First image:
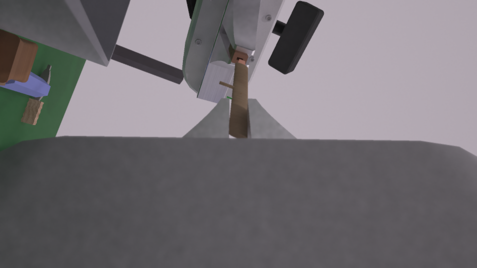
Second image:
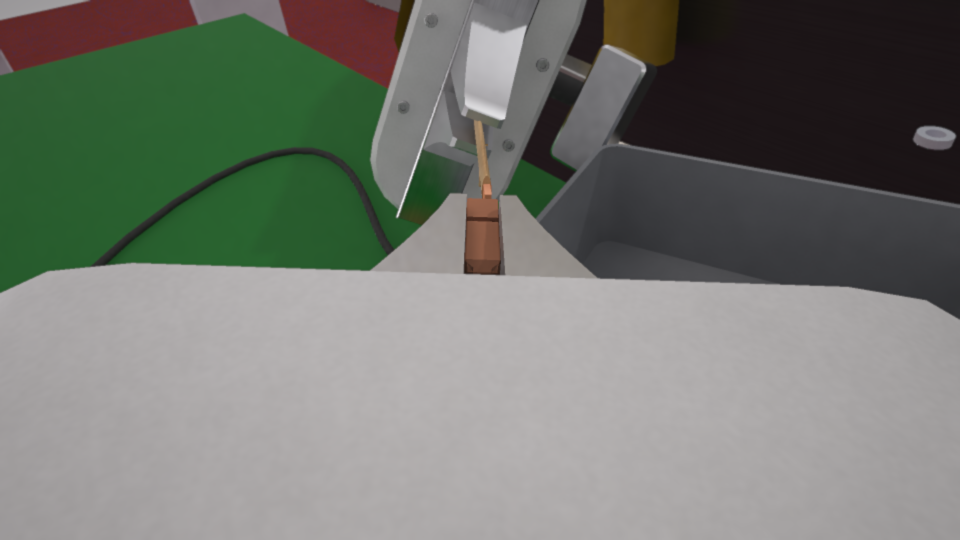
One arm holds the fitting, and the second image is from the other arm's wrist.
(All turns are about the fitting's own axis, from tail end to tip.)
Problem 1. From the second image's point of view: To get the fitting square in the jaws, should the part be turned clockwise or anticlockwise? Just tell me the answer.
Clockwise
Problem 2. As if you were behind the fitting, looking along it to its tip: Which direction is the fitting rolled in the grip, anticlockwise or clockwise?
Clockwise
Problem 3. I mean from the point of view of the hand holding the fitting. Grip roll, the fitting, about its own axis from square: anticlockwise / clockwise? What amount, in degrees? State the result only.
Clockwise, 20°
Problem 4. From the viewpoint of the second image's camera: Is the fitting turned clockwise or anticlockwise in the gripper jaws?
Anticlockwise
